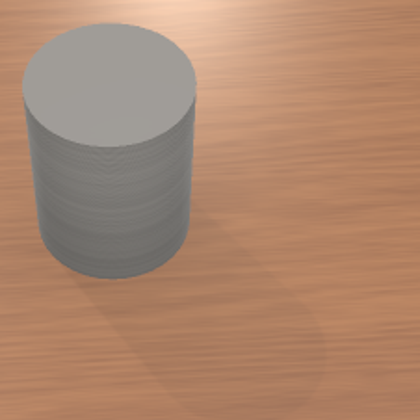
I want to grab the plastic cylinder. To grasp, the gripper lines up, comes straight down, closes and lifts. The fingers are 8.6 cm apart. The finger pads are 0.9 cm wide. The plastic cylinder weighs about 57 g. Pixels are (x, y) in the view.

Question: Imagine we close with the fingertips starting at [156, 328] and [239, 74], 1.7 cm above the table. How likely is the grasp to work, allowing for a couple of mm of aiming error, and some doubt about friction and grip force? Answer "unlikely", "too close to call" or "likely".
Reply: too close to call
